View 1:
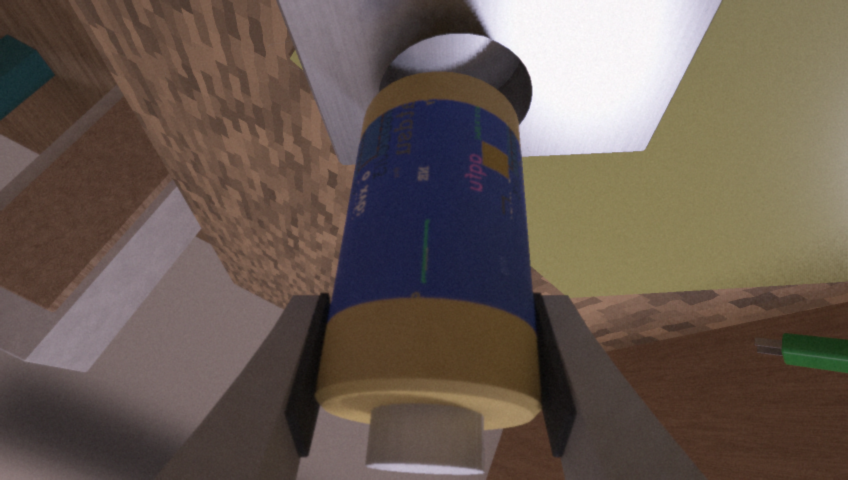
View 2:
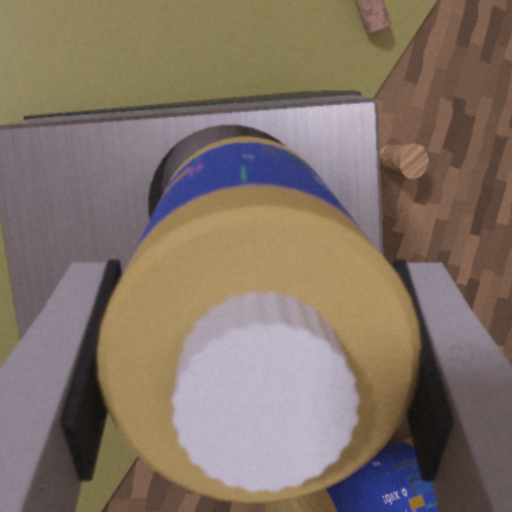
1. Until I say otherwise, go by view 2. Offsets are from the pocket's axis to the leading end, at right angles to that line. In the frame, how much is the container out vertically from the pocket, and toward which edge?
0.9 mm, toward the bottom edge
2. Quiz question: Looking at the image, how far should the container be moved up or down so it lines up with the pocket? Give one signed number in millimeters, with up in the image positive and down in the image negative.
+0.9 mm
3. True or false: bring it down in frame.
False
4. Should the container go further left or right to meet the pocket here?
left
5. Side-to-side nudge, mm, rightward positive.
-5.6 mm
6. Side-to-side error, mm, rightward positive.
5.6 mm
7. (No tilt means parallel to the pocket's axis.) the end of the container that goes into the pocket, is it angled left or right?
left
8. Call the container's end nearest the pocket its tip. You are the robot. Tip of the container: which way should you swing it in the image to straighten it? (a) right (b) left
a
